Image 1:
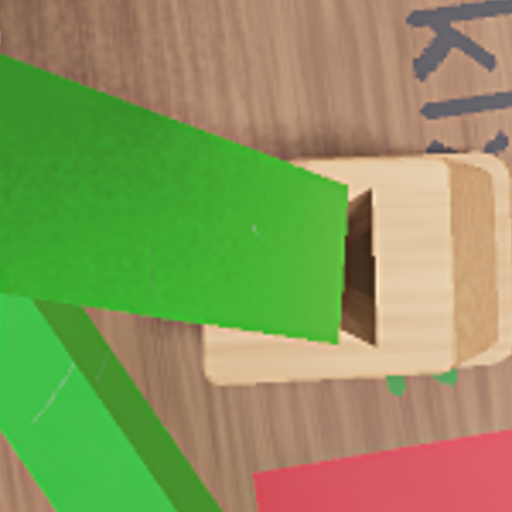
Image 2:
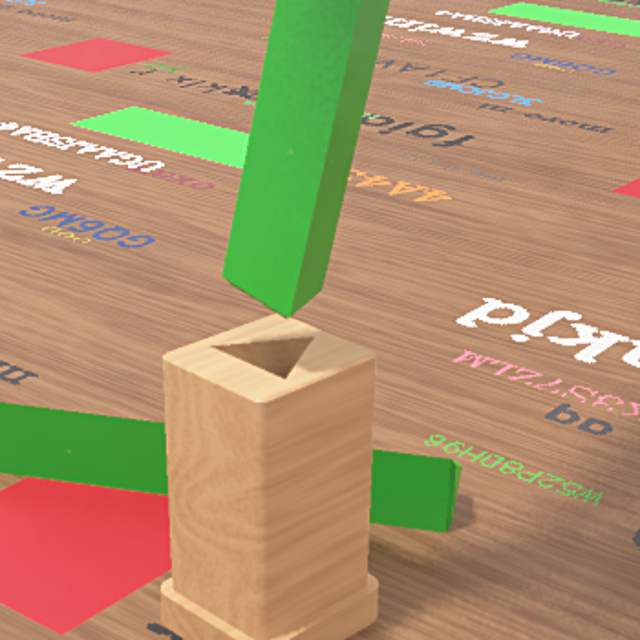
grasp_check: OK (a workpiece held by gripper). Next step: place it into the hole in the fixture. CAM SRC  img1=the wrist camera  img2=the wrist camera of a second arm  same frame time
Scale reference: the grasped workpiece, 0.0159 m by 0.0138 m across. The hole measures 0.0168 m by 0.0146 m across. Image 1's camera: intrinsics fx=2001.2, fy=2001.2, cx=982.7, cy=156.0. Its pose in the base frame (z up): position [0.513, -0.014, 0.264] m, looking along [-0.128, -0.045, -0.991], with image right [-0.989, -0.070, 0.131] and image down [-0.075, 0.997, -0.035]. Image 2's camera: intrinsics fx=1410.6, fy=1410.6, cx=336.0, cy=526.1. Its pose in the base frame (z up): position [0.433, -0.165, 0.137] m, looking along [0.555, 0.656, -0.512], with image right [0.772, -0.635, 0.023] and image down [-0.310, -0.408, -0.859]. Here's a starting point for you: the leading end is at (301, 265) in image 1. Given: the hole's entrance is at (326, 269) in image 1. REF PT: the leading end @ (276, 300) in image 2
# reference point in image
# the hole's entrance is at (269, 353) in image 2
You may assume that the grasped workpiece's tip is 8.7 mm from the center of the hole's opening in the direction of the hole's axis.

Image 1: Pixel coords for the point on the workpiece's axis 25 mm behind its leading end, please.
(193, 238)

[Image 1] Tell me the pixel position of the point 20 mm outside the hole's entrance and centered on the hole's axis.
(285, 274)

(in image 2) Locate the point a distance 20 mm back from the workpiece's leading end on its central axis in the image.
(305, 170)

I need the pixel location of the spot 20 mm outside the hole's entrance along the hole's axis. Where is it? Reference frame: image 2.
(269, 227)

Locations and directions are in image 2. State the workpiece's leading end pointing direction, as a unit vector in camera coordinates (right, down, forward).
[-0.22, 0.85, 0.47]

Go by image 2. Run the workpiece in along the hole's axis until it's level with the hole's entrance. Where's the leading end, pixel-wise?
(276, 353)

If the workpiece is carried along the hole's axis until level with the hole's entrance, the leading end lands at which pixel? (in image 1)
(318, 263)

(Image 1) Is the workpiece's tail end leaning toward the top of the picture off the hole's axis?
yes

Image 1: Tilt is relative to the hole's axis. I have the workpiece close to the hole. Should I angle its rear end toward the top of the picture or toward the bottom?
Bottom

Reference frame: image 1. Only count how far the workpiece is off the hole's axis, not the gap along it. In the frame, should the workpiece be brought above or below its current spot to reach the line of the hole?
Below

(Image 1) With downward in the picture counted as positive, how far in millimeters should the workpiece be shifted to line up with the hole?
+0.6 mm

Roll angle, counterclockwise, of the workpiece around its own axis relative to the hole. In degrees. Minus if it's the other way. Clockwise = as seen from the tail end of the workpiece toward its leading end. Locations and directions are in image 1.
-3.6

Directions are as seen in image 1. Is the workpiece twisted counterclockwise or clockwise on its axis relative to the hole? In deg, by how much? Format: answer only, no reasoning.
3.6° clockwise

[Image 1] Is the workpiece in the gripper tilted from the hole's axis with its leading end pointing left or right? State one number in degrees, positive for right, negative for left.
9.8

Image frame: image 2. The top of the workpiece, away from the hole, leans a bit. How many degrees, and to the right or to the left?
11.7° to the right

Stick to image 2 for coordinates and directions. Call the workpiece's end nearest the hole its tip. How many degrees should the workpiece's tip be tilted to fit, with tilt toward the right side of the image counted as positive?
11.7°
